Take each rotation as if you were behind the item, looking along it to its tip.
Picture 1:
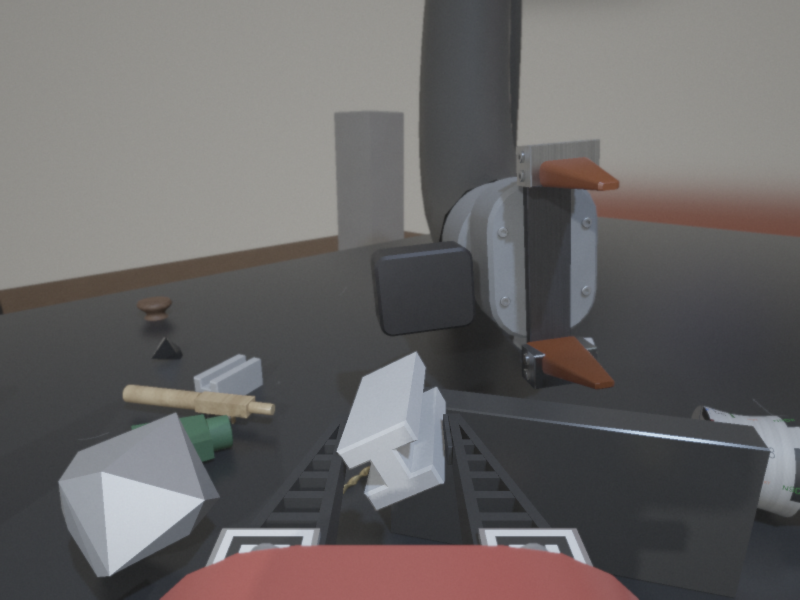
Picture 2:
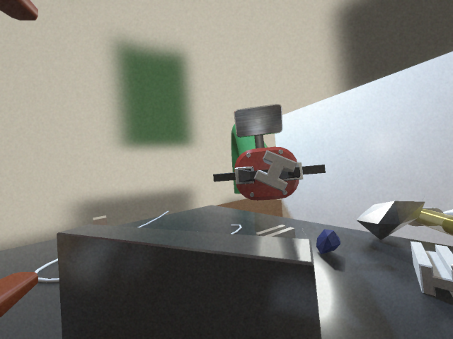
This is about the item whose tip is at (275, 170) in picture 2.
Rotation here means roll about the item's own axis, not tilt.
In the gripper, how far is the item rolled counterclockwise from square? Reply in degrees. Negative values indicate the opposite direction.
29
